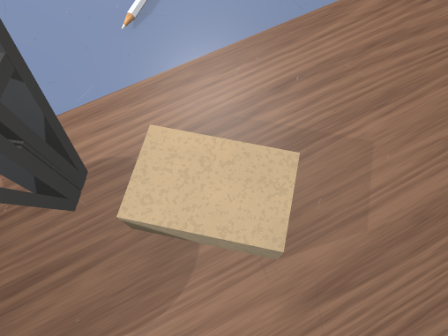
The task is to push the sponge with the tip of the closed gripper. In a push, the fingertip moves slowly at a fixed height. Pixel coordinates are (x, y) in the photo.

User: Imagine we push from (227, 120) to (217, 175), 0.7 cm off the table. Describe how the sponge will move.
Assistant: It slides along with almost no turn.
